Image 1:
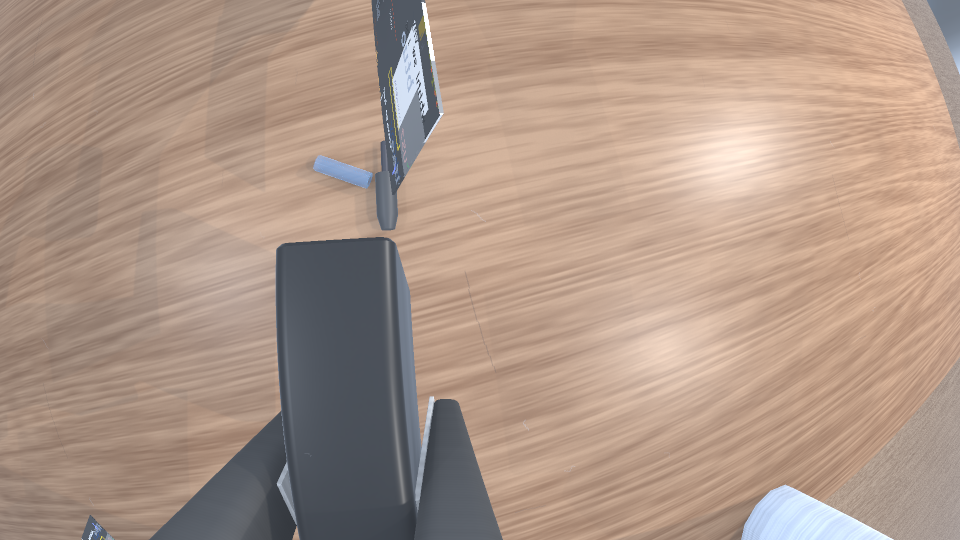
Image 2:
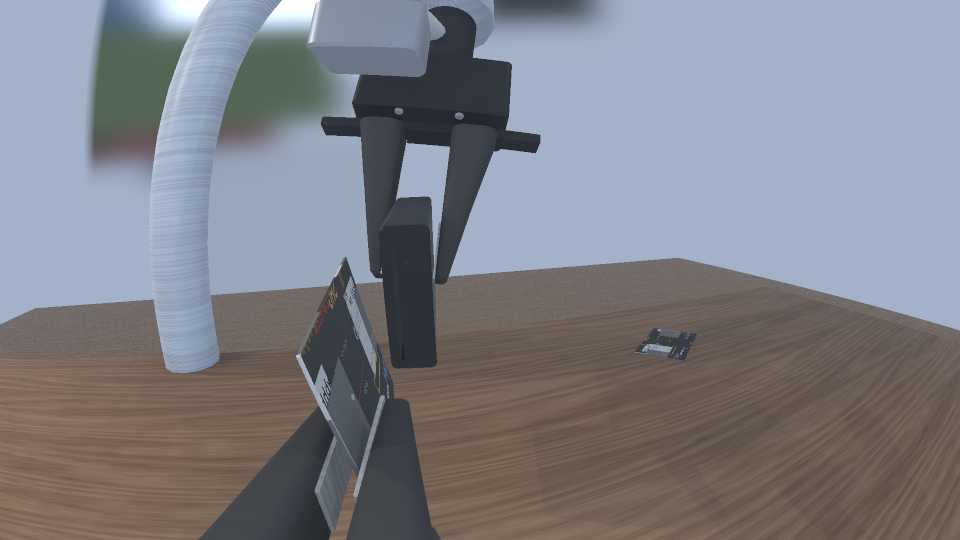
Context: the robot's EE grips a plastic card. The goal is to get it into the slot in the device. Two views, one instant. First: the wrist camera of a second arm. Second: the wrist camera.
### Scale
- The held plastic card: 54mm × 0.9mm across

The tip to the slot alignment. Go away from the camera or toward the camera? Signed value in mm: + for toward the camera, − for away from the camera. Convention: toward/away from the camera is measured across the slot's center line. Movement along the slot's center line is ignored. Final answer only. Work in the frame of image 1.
-4.9
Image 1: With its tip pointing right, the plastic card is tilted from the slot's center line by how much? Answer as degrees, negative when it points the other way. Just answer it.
+6
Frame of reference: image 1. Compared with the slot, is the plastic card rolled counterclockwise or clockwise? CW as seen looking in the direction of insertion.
counterclockwise
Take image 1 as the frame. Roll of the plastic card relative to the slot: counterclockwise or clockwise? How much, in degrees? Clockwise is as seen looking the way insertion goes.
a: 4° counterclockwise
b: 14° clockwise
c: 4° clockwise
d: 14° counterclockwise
d
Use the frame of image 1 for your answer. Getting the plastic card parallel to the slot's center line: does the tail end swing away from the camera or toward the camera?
away
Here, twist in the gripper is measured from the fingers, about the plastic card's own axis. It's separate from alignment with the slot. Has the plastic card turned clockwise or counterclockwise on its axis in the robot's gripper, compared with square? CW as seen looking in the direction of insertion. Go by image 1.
counterclockwise
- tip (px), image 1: (411, 163)
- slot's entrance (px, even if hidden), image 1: (381, 273)
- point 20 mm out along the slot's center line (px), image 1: (380, 197)
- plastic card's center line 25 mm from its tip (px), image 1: (400, 80)
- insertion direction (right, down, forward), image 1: [0.08, 0.98, -0.17]
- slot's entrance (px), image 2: (397, 305)
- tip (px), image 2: (368, 323)
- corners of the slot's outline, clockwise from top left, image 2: (390, 245), (395, 245), (405, 359), (400, 359)
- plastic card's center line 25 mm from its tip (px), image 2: (366, 350)
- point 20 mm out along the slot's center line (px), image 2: (393, 325)
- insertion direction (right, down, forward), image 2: [-0.10, -0.31, 0.95]
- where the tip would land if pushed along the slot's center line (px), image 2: (377, 297)
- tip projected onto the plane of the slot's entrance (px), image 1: (415, 268)
